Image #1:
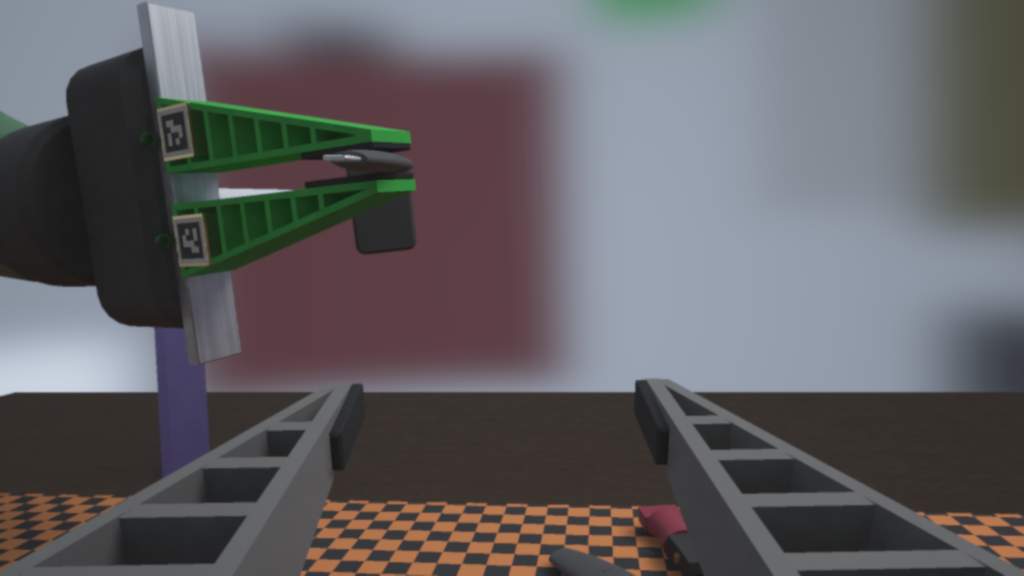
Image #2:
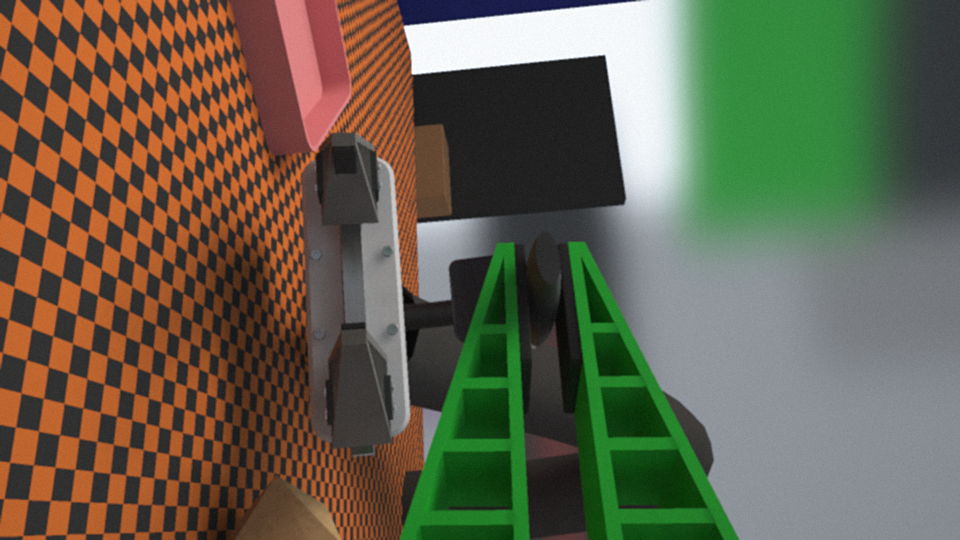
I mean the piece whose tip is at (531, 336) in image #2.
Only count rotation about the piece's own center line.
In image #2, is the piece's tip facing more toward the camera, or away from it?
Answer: Away
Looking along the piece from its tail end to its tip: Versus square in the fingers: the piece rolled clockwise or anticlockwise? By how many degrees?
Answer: 6.1° anticlockwise
